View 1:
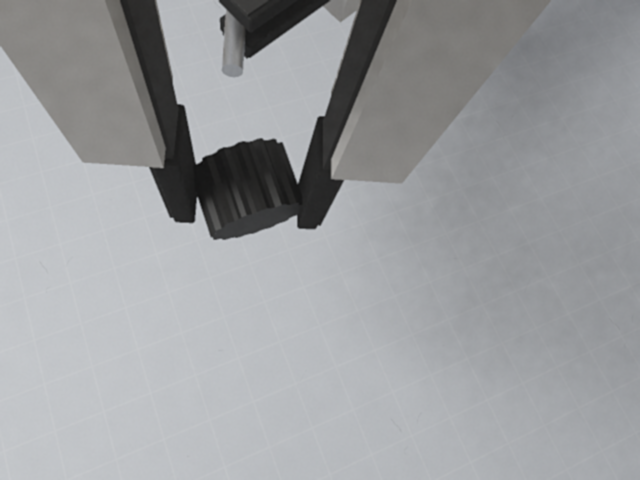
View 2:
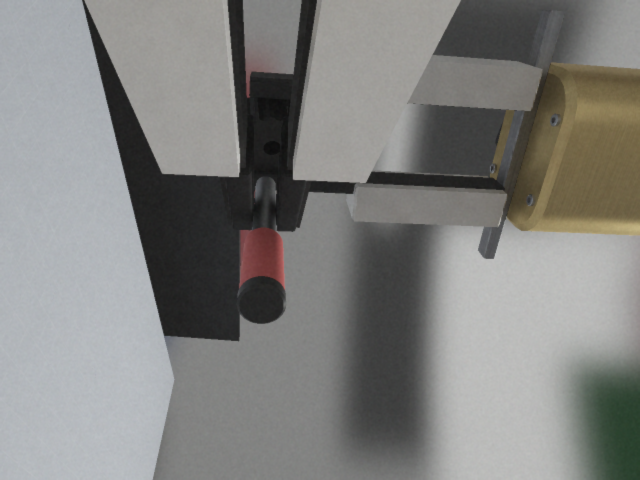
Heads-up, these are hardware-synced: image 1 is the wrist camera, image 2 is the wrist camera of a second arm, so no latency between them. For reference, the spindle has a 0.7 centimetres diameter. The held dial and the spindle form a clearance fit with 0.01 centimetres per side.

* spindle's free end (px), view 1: (232, 70)
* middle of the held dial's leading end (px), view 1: (237, 161)
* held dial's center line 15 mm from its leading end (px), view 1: (253, 206)
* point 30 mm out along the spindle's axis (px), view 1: (226, 154)
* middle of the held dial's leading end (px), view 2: (272, 148)
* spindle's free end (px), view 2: (265, 185)
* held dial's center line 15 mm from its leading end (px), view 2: (269, 126)
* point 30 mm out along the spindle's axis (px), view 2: (266, 158)
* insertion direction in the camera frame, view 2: [0.07, 0.46, -0.89]
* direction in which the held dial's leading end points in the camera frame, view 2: [0.12, 0.75, -0.65]
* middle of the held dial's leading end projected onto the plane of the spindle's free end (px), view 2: (272, 176)
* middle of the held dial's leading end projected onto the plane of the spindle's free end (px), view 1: (243, 68)
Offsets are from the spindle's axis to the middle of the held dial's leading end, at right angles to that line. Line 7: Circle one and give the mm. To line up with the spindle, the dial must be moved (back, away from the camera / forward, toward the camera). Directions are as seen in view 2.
Back, away from the camera, 3.5 mm
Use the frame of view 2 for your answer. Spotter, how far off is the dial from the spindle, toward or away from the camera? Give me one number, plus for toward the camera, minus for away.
+3.5 mm
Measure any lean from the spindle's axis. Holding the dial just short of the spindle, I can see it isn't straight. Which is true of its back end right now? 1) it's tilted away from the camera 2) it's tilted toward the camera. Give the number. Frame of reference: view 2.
2
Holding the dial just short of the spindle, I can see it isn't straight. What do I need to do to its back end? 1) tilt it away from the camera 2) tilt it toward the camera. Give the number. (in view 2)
1
